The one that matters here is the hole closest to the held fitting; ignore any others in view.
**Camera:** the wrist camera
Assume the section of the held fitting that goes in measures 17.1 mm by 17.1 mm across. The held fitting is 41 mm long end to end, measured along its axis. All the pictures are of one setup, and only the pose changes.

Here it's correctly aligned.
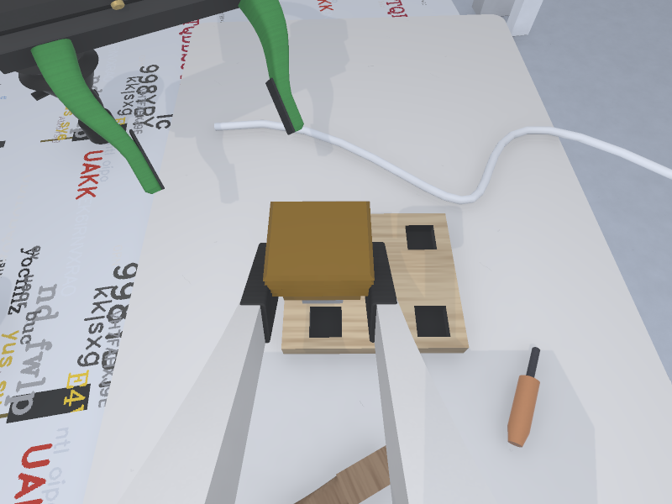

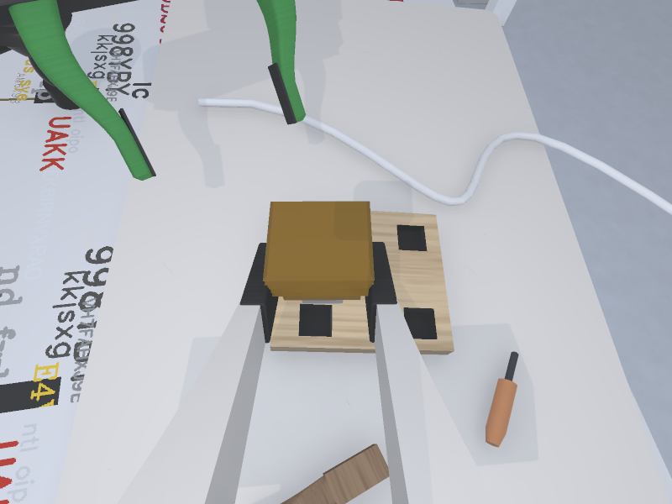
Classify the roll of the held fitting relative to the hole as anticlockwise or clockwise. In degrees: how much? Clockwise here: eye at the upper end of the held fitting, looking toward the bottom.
0 degrees

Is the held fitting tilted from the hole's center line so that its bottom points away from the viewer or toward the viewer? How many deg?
2 degrees toward

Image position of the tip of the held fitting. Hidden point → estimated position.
(322, 285)

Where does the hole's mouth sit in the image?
(315, 320)

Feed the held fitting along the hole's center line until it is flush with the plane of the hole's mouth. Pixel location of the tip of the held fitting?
(315, 314)

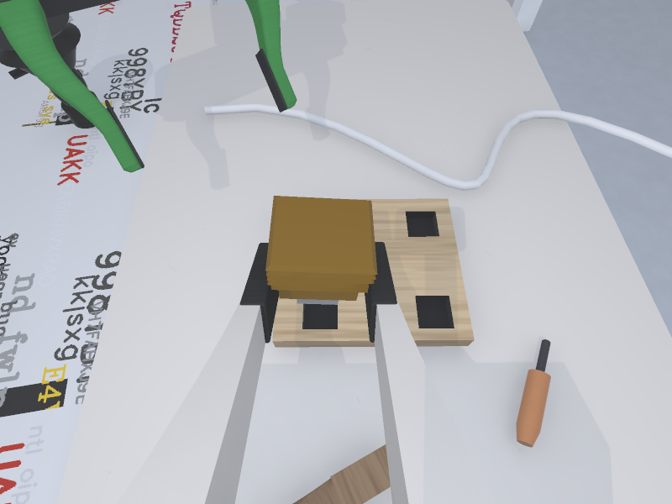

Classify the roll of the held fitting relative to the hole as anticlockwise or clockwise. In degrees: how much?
0 degrees

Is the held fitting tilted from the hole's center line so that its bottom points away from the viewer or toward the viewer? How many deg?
4 degrees toward

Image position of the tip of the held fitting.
(317, 287)

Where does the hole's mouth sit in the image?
(320, 312)

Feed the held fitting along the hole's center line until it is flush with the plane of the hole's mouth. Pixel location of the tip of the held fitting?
(320, 312)

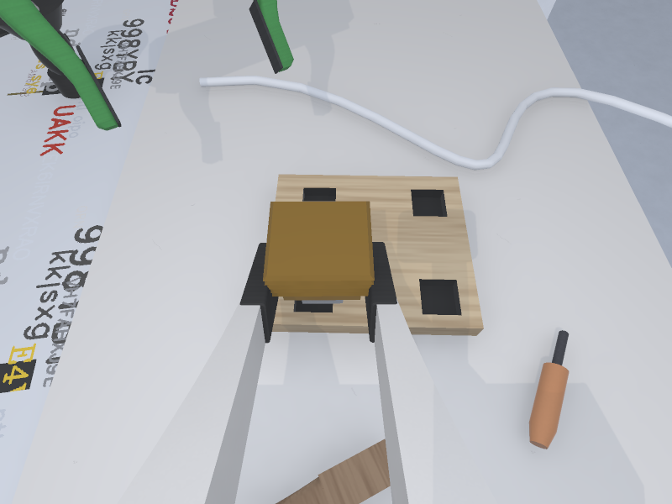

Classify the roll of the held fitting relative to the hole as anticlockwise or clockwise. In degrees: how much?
2 degrees anticlockwise

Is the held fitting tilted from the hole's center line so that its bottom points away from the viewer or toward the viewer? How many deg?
0 degrees

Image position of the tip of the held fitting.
(322, 285)

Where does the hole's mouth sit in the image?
(314, 294)

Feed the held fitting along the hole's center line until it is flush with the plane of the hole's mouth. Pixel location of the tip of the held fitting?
(323, 294)
